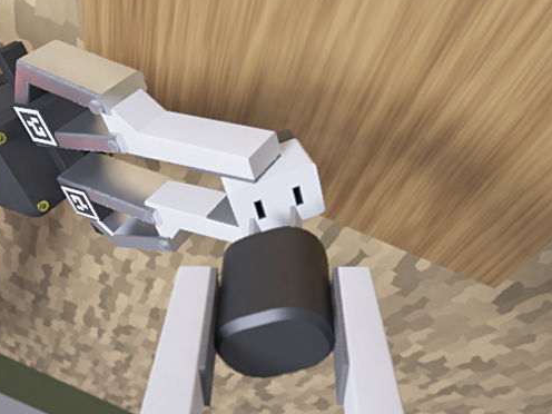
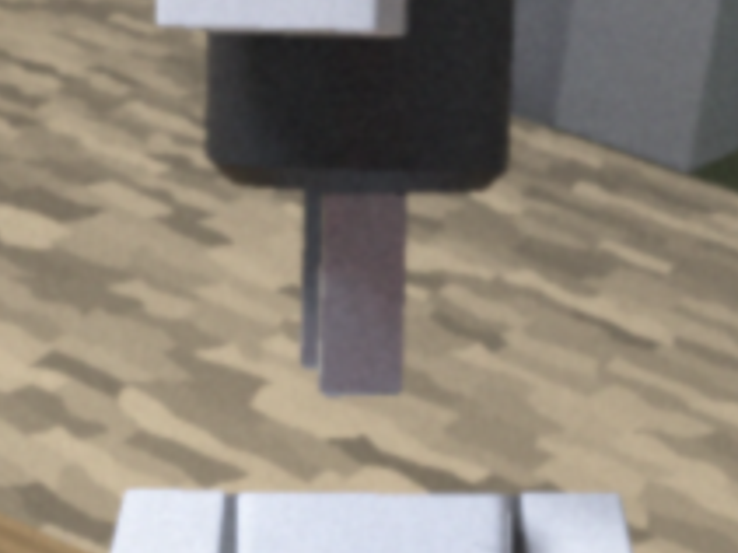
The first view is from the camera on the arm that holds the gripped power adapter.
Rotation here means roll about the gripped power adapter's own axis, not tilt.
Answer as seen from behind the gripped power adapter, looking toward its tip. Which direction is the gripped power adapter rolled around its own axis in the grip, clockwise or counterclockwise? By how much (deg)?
22° counterclockwise
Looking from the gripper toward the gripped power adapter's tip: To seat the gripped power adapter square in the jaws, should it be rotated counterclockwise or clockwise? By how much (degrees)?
22° clockwise
